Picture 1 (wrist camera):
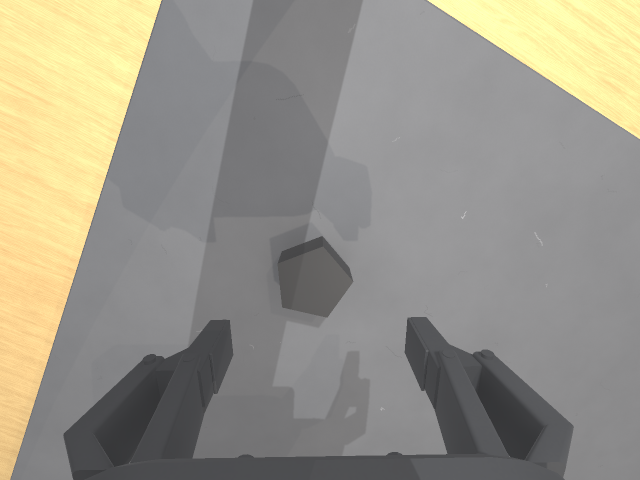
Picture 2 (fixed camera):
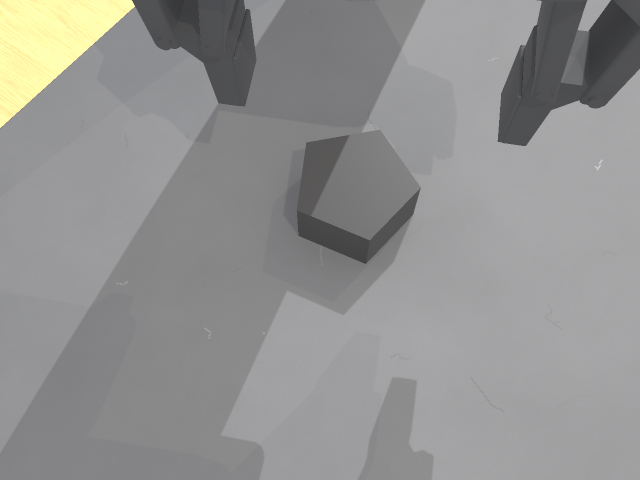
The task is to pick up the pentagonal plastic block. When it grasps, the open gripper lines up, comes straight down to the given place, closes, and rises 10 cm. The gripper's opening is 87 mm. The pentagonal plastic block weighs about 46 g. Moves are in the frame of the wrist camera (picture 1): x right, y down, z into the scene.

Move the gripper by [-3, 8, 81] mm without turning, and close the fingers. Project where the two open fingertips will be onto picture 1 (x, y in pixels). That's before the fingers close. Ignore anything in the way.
[258, 313] and [371, 311]

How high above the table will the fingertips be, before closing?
12 mm

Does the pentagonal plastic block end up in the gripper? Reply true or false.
false

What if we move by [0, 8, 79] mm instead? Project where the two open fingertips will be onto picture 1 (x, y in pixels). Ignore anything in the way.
[262, 314] and [376, 313]

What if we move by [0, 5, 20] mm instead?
[241, 335] and [395, 333]
